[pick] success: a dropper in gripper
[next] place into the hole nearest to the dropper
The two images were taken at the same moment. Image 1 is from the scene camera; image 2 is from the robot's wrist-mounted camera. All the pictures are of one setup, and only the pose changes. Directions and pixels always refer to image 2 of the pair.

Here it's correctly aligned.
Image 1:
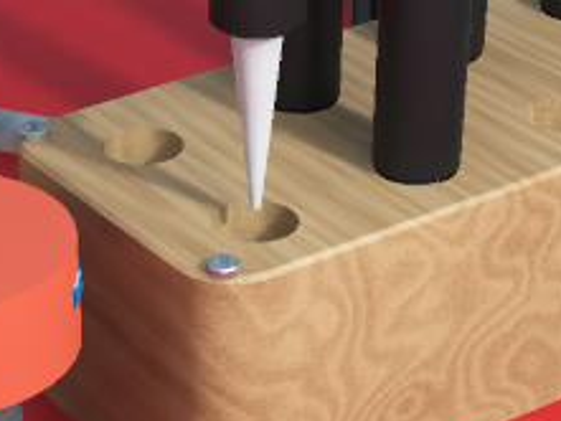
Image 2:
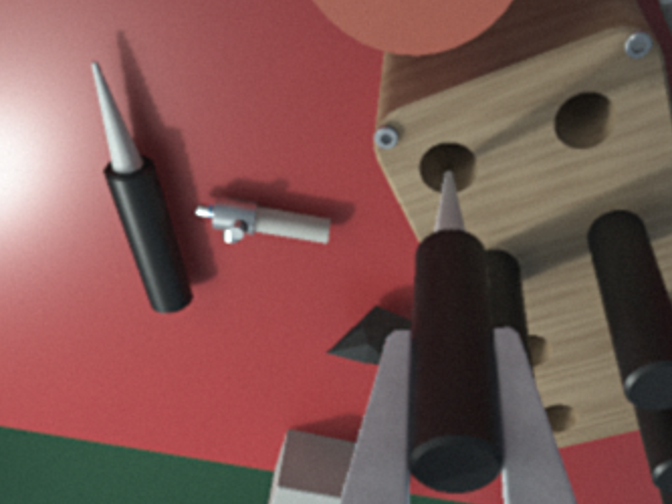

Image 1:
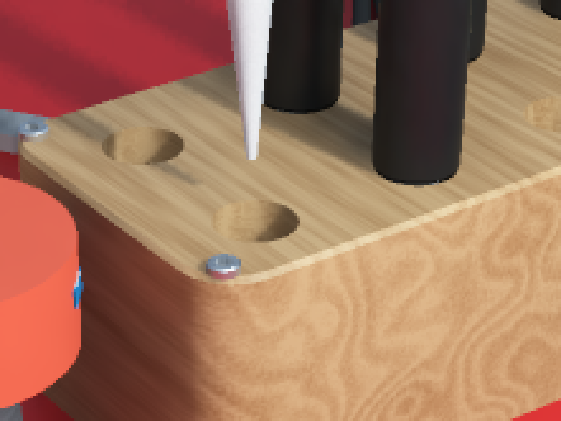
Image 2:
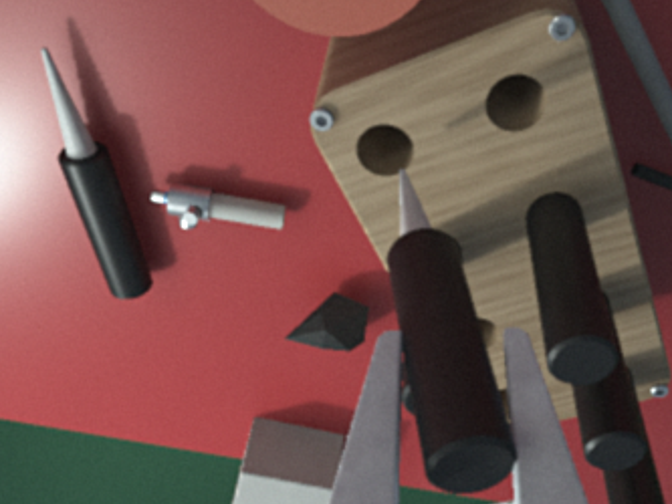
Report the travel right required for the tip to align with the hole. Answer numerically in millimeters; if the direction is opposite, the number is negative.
-5
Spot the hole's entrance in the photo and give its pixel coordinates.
(385, 151)
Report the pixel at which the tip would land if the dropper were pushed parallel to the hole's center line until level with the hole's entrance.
(403, 152)

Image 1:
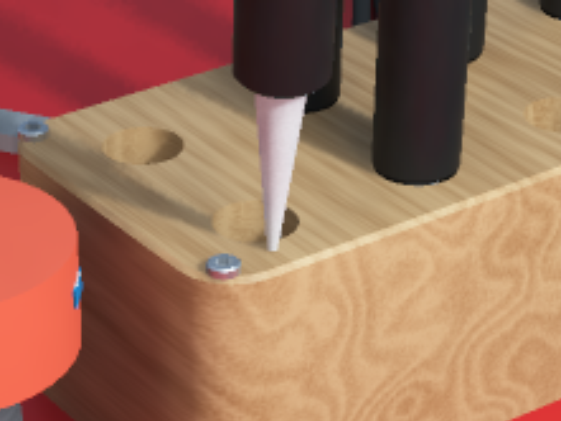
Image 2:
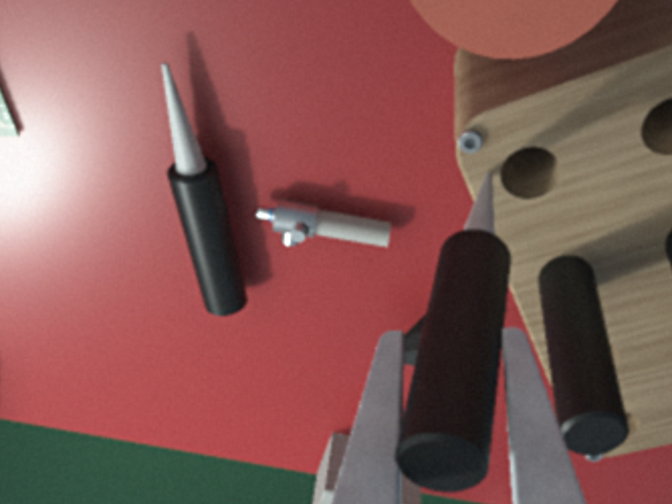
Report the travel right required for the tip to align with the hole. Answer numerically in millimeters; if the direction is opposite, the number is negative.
11
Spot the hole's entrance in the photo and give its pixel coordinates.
(530, 173)
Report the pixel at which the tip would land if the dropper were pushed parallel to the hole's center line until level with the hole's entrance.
(488, 174)

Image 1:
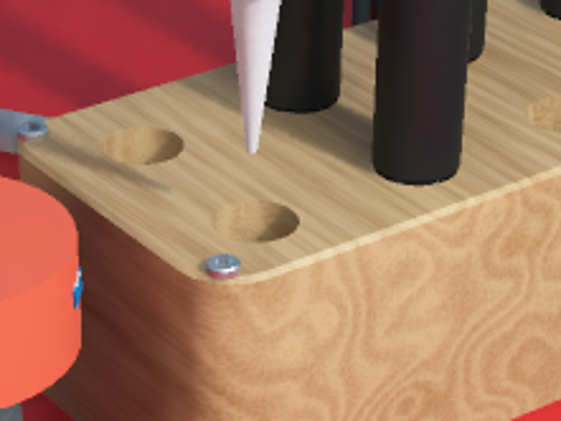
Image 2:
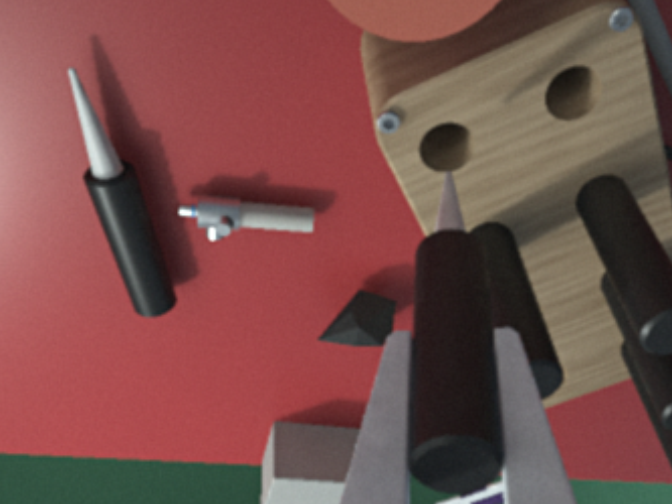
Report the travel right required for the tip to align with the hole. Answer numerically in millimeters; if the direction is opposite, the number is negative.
2
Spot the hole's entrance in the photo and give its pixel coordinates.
(447, 148)
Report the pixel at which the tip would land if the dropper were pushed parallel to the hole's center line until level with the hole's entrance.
(440, 144)
